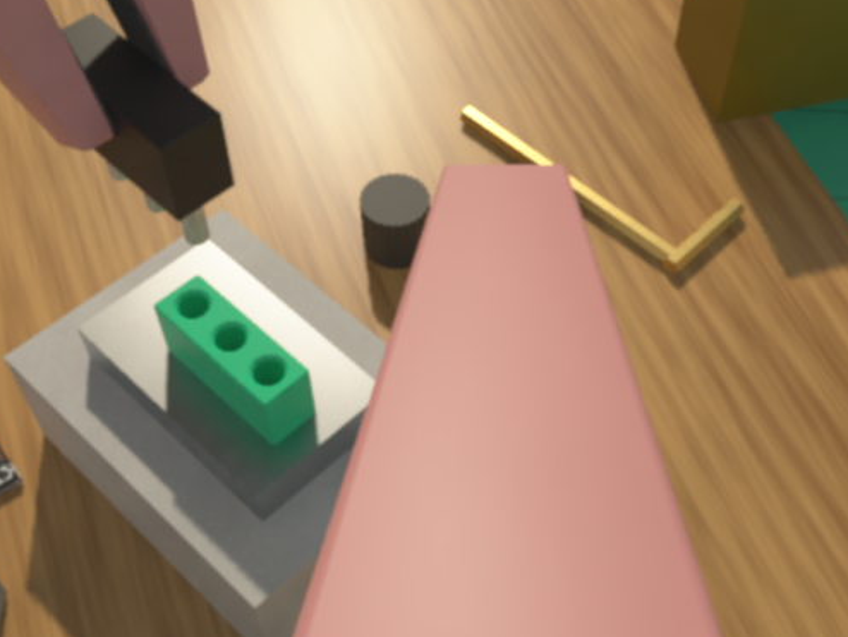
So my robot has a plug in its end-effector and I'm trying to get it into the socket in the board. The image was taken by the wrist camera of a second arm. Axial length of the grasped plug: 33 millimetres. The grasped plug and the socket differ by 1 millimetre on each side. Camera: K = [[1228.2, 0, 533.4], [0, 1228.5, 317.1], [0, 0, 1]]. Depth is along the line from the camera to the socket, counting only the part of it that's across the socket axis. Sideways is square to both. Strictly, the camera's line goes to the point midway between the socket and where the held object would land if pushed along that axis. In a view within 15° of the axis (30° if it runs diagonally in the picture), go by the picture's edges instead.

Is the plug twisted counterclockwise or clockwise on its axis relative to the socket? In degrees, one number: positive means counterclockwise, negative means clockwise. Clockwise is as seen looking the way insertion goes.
0
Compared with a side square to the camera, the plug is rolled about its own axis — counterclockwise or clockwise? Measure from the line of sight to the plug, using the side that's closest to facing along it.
counterclockwise
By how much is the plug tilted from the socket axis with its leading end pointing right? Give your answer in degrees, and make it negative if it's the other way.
-1
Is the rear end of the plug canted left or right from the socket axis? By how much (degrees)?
1° right
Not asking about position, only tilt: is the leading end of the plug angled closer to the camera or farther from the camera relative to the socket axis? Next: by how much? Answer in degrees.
0°
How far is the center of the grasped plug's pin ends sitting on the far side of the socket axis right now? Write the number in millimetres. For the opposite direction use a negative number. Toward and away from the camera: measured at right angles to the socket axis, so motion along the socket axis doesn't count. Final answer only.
+19.9
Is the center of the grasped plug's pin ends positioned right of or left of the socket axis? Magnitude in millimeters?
6.5 mm left
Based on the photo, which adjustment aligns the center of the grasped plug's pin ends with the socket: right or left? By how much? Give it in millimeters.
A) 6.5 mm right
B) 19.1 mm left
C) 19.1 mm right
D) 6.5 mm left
A
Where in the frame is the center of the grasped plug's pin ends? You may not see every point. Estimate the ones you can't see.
(159, 204)
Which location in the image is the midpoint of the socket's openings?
(230, 337)
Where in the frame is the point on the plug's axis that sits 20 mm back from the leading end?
(139, 131)
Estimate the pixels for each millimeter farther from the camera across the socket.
3.9
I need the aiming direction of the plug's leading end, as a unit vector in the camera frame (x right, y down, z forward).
[-0.06, 0.60, 0.80]
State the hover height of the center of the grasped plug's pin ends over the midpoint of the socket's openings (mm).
22.1
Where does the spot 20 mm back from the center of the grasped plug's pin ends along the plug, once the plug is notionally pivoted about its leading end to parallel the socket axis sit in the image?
(138, 132)
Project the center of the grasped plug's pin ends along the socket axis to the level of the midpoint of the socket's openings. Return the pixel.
(179, 273)
